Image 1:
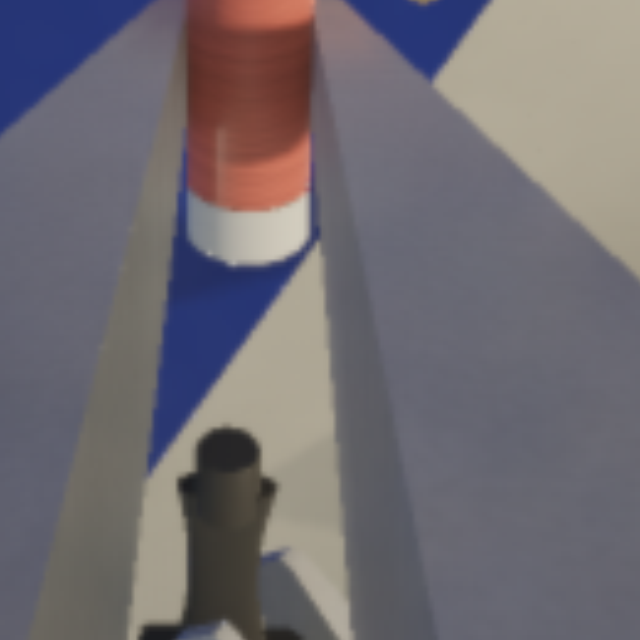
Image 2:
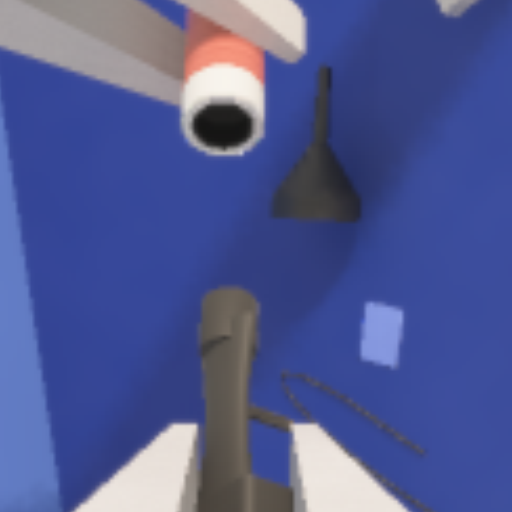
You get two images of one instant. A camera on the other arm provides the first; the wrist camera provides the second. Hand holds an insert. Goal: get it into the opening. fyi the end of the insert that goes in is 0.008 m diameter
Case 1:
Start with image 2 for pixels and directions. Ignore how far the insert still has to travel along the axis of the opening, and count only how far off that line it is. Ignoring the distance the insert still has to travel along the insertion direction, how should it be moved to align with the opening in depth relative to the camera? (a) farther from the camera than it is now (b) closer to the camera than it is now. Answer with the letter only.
b

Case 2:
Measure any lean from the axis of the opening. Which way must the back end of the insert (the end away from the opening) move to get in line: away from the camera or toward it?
Toward it

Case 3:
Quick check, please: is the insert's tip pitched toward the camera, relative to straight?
Yes

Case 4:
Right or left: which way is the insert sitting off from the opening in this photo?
right

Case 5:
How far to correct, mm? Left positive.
2 mm
